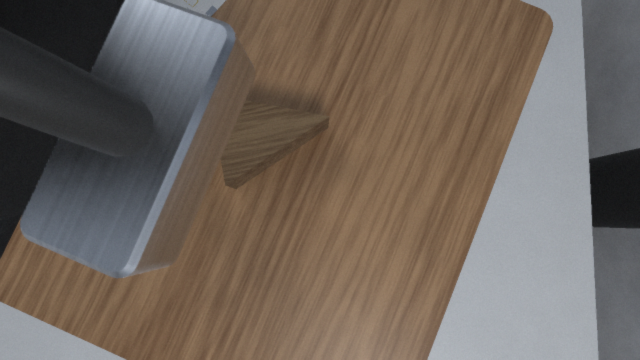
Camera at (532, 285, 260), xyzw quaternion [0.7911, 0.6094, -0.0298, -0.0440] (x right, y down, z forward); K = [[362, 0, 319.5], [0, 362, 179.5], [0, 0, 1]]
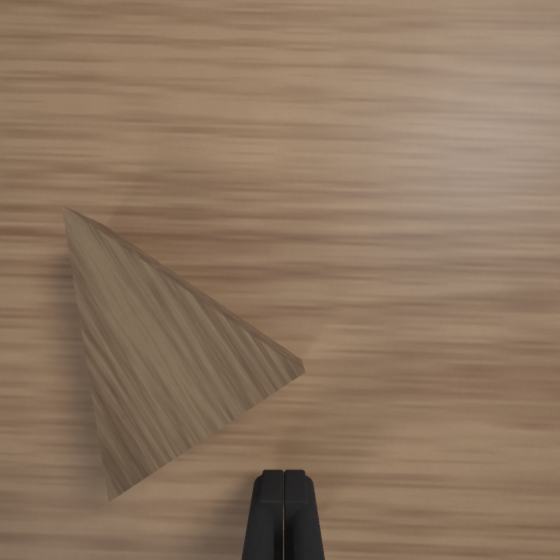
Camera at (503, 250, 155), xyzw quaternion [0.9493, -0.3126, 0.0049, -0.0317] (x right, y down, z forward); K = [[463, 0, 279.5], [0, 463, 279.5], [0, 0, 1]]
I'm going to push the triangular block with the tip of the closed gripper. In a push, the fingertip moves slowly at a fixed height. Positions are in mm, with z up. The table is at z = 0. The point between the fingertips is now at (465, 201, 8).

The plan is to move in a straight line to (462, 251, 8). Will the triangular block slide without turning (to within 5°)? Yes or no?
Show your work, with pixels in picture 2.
The push goes from (283, 510) to (179, 382).
In picture 2, it goes mostly up.
The center of mass is at (172, 352). Projected to the push's height, it's at (177, 350).
The push's line passes left of the center of mass.
Pushing up, left of the center of mass, turns it clockwise.
Answer: No

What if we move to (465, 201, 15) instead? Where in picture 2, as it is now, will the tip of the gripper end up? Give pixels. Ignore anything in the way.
(283, 520)

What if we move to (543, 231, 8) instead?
(423, 282)

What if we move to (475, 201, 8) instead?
(308, 492)

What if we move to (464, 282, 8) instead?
(127, 301)
